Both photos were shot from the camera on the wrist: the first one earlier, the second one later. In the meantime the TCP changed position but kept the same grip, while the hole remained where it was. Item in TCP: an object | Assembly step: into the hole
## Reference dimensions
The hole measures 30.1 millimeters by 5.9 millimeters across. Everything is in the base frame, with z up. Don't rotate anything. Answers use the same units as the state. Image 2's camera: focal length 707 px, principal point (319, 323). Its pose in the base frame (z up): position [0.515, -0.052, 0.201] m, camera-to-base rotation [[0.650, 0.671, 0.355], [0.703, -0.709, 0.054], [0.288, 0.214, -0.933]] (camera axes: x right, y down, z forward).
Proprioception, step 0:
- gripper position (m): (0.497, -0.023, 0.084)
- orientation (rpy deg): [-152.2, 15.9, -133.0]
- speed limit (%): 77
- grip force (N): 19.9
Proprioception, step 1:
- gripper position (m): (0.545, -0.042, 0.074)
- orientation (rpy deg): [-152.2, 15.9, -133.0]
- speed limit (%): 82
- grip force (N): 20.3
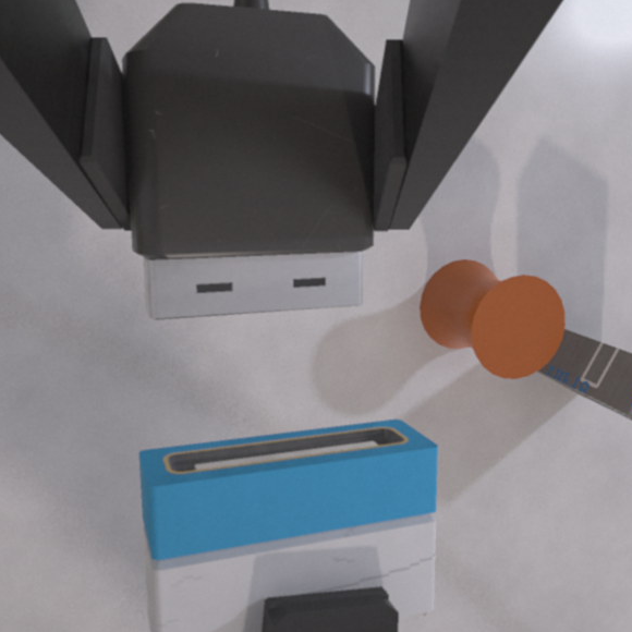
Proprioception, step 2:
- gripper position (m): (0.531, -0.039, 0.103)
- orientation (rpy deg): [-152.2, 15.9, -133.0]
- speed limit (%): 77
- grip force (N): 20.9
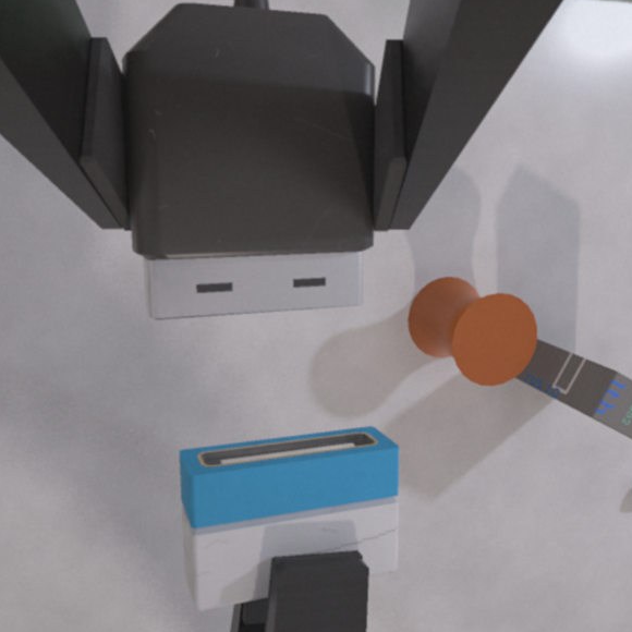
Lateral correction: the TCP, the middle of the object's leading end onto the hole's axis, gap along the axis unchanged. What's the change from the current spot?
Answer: (0.006, 0.006, -0.018)

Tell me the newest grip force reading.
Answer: 20.9 N

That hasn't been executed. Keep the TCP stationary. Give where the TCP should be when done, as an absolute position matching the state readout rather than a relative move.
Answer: (0.531, -0.039, 0.103)

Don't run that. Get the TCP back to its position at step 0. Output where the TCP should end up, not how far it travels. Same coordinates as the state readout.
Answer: (0.497, -0.023, 0.084)
